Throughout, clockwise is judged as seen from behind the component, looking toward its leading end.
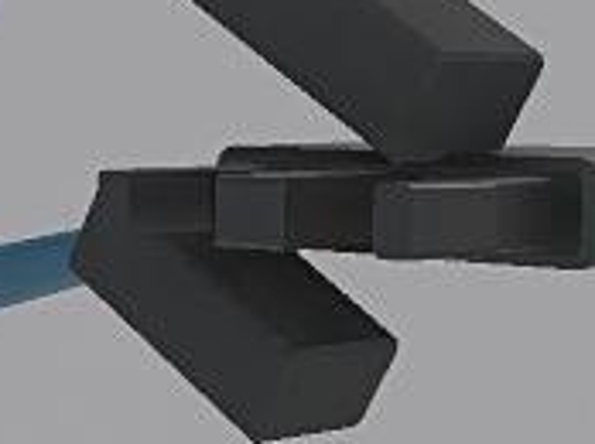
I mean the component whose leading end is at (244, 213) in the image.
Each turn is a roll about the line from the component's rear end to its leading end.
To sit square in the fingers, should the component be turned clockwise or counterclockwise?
Counterclockwise
